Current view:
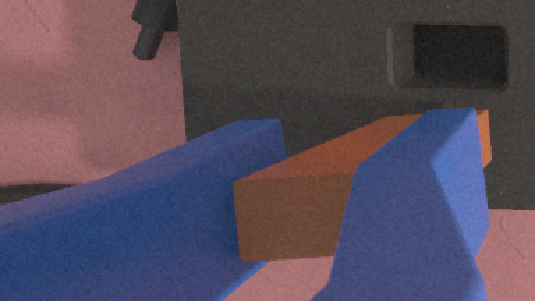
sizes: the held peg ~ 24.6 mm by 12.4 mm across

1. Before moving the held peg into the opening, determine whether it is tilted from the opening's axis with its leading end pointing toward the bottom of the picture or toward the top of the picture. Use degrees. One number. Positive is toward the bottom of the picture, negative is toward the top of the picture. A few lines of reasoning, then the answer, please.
Leading end at (438, 138)
50 mm back along its center line: (349, 195)
If it were straight, that would be at (340, 221)
The difference has a component of 25.3 px toward the top of the picture
At about 5.81 px/mm, that's 25.3 / 5.81 = 4.4 mm
Its tail end leans asin(4.4 / 50) = 5° that way, so its leading end points toward the bottom of the picture
=> 5
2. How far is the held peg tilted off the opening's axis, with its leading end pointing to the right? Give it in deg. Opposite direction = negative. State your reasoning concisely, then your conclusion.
Leading end at (438, 138)
50 mm back along its center line: (349, 195)
If it were straight, that would be at (340, 221)
The difference has a component of 10.4 px to the right
At about 5.9 px/mm, that's 10.4 / 5.9 = 1.8 mm
Its tail end leans asin(1.8 / 50) = 2° that way, so its leading end points to the left
=> -2
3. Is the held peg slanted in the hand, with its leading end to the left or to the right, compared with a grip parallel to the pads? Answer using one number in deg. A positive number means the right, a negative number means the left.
-4
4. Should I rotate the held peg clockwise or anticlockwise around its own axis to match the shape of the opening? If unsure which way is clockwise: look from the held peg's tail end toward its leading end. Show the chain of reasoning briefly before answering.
Across its leading end, its midline runs from (436, 113) to (440, 164)
Matched to the opening, that would run from (438, 112) to (438, 164)
So it's rolled about 5° anticlockwise
=> clockwise
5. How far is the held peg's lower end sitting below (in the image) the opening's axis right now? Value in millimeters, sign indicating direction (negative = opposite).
18.2
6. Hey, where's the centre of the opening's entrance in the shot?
(447, 57)
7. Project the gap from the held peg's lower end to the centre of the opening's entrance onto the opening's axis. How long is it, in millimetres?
7.7 mm
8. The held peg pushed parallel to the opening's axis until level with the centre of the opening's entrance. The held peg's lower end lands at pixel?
(448, 130)
